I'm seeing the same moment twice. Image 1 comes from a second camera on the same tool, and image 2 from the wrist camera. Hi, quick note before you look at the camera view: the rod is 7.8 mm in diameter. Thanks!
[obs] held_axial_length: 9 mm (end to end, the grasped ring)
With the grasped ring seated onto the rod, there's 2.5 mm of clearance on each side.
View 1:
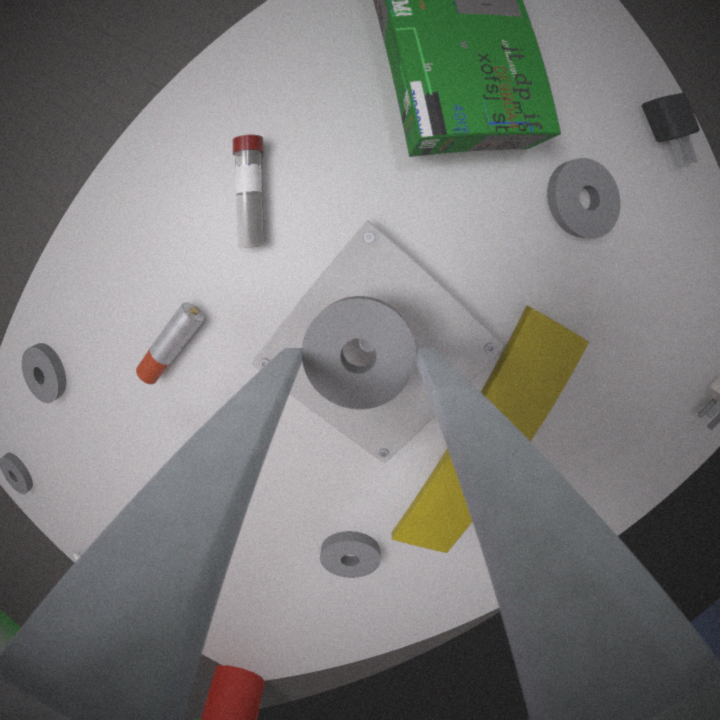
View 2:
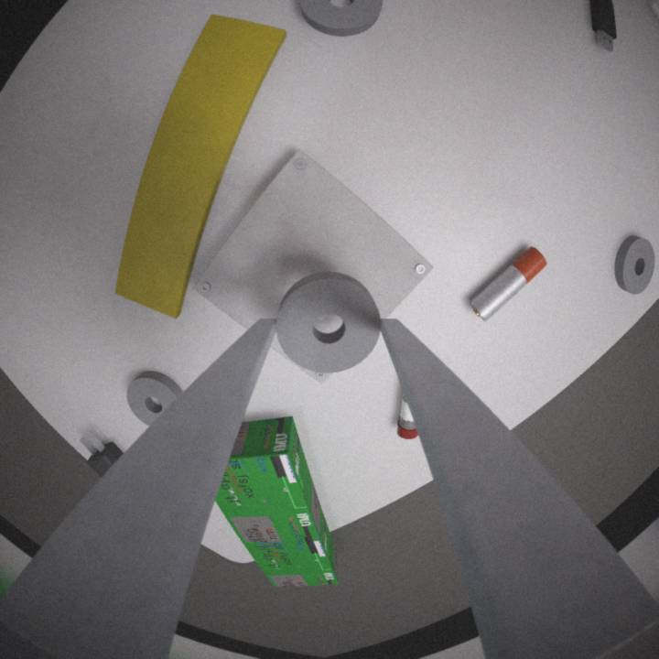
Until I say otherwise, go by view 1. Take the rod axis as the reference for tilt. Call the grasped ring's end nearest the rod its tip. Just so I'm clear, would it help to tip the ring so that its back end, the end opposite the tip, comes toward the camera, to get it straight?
No
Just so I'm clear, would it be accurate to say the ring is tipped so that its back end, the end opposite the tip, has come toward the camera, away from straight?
Yes
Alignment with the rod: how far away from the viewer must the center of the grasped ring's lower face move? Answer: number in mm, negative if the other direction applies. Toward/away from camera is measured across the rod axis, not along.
0
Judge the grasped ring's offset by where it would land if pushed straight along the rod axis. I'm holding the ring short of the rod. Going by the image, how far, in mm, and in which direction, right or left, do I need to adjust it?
4 mm, right
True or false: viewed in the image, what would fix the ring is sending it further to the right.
True
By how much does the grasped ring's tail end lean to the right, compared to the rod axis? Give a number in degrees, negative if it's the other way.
-2
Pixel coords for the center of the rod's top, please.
(369, 343)
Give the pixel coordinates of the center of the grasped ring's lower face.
(359, 349)
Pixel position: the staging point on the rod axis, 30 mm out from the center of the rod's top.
(369, 369)
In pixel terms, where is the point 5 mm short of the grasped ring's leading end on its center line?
(359, 353)
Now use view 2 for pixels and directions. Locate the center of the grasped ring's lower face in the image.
(327, 319)
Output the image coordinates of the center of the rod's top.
(319, 311)
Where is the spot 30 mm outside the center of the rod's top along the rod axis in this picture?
(318, 340)
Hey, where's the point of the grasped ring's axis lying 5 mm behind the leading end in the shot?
(328, 324)
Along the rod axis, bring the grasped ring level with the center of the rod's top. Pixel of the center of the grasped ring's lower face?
(327, 311)
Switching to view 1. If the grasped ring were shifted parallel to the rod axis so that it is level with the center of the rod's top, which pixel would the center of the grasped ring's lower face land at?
(360, 343)
